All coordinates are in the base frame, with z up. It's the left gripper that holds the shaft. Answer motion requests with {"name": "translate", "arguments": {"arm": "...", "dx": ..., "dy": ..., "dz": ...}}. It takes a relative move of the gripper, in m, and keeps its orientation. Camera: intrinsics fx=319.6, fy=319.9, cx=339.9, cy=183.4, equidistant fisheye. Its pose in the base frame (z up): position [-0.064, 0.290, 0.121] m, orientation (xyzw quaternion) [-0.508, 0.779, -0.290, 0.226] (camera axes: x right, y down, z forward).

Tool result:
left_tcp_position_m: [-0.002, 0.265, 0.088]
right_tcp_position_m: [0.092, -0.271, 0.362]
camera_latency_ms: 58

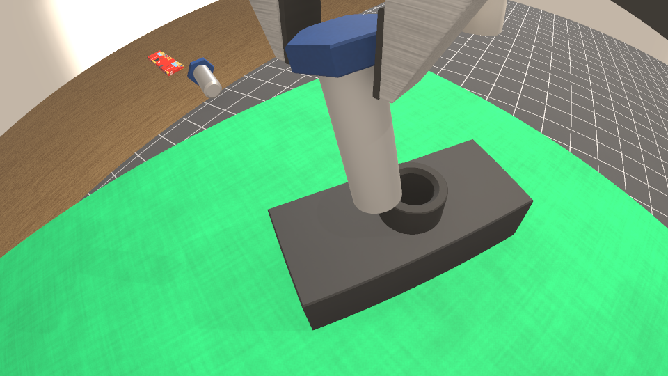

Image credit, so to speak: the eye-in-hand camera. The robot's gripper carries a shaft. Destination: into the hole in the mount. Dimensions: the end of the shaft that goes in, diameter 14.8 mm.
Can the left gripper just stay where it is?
{"name": "translate", "arguments": {"arm": "left", "dx": 0.000, "dy": 0.000, "dz": 0.000}}
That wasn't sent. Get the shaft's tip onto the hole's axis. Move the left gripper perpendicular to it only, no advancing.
{"name": "translate", "arguments": {"arm": "left", "dx": 0.007, "dy": -0.018, "dz": 0.000}}
